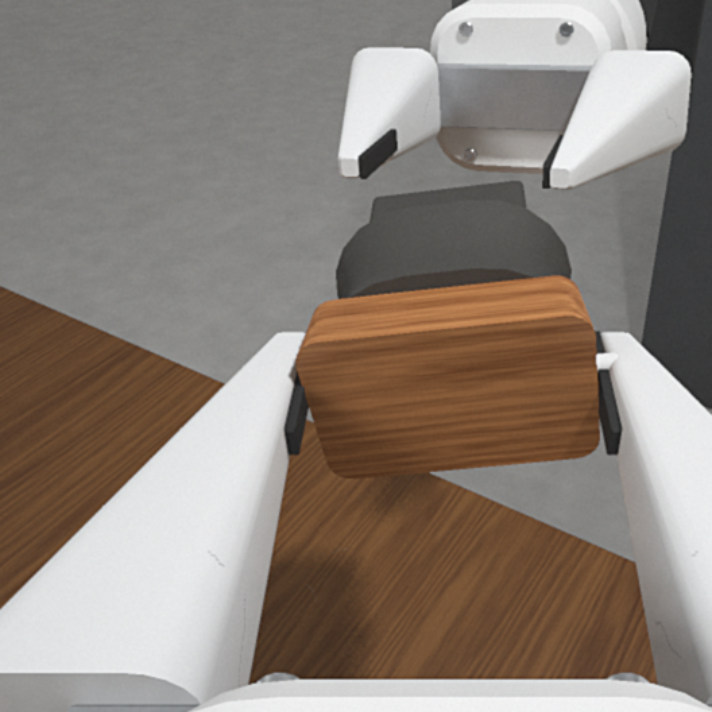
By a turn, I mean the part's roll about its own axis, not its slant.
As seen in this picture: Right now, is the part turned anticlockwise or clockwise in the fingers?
anticlockwise
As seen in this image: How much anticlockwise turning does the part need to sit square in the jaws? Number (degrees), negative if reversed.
-8
